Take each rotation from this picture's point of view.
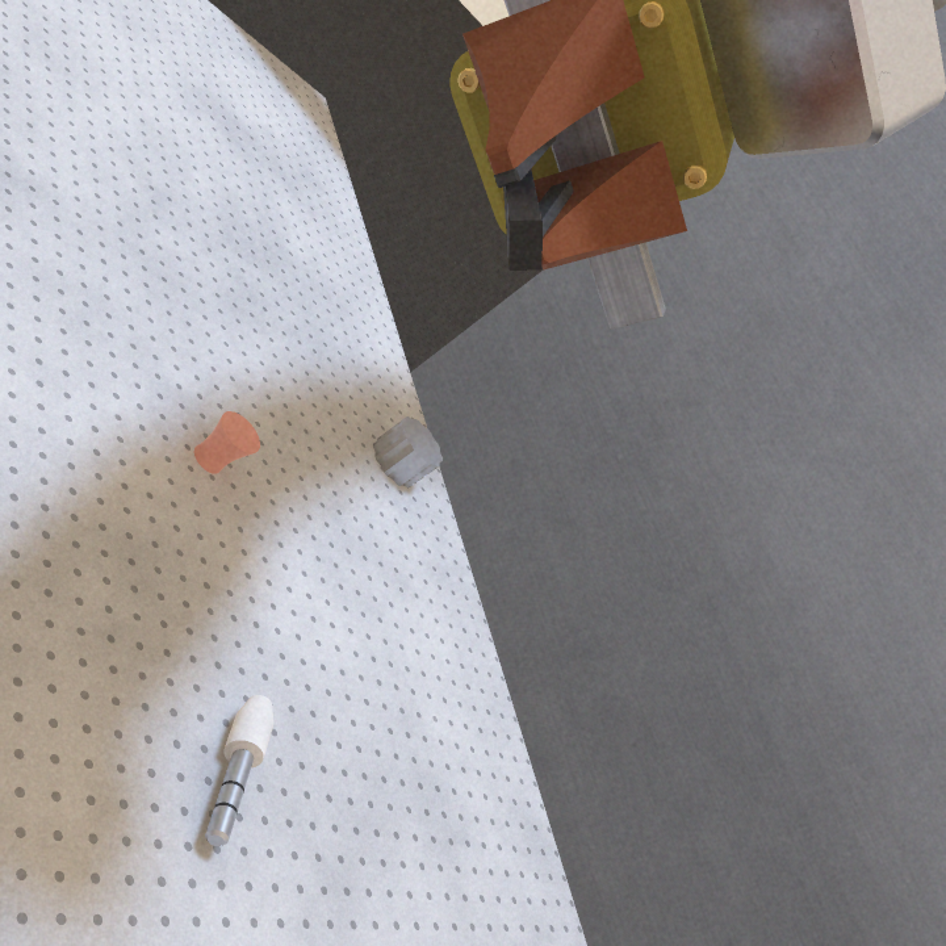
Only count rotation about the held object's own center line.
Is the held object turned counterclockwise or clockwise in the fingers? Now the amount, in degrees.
Clockwise, 19°
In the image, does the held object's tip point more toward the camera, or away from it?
Toward
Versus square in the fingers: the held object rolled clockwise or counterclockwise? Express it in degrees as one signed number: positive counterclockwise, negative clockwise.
-19
